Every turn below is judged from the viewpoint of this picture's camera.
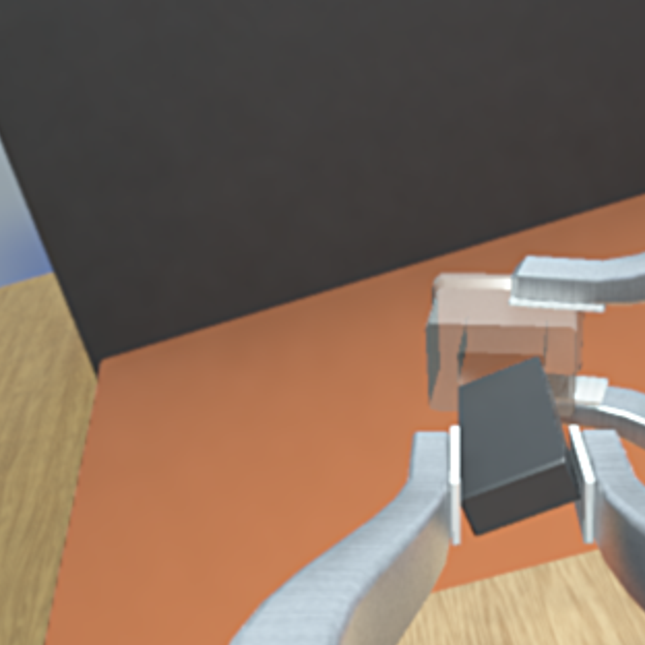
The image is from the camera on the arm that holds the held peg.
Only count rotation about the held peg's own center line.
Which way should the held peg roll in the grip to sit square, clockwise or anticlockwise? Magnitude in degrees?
Clockwise, 22 degrees
